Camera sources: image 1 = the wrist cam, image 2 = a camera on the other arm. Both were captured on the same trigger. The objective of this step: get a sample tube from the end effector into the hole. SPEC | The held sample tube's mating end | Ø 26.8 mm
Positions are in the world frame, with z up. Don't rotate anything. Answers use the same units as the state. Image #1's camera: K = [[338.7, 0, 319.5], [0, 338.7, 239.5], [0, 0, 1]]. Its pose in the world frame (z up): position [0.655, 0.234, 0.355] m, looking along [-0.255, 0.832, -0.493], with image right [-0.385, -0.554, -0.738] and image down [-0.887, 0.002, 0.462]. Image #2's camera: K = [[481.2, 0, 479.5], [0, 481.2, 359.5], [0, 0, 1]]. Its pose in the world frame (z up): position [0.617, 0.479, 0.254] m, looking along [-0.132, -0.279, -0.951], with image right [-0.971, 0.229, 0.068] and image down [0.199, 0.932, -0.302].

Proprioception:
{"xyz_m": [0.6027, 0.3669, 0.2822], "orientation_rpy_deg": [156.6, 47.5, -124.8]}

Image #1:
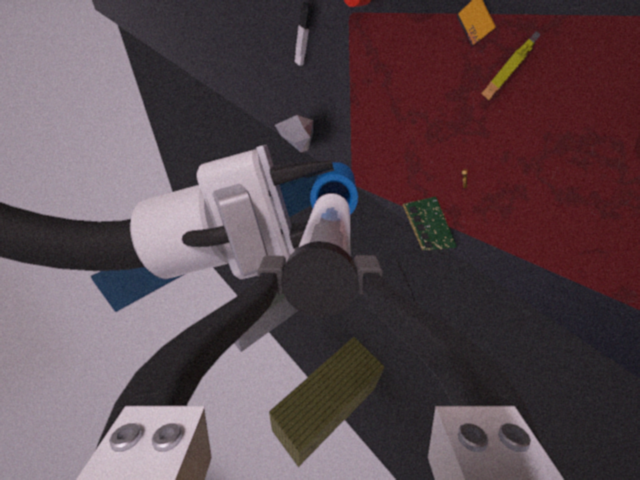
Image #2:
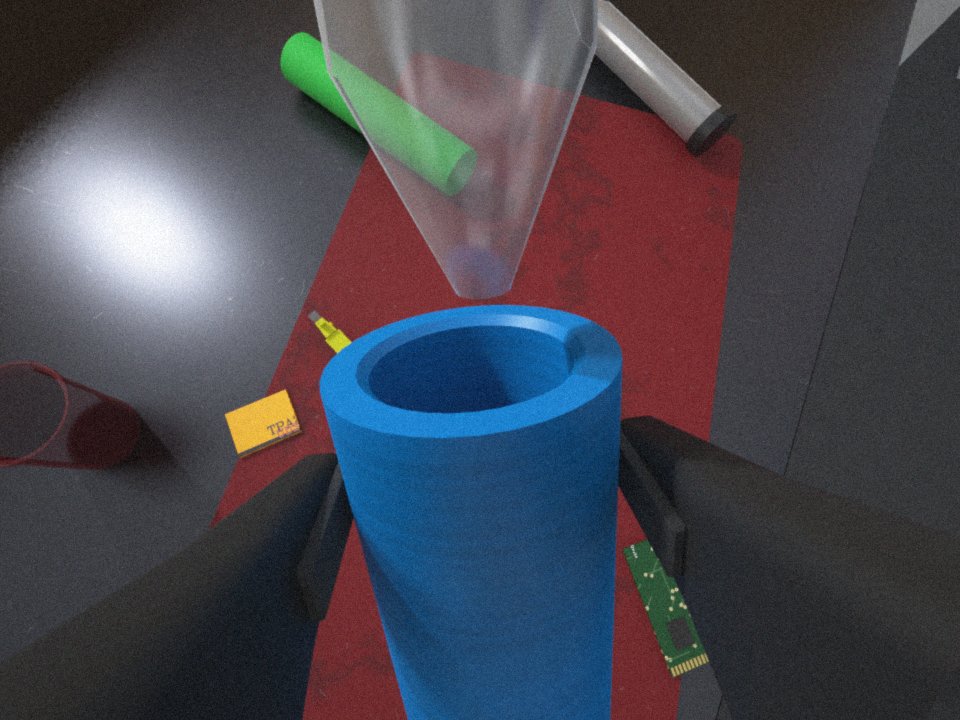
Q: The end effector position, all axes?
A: [0.6027, 0.3669, 0.2822]
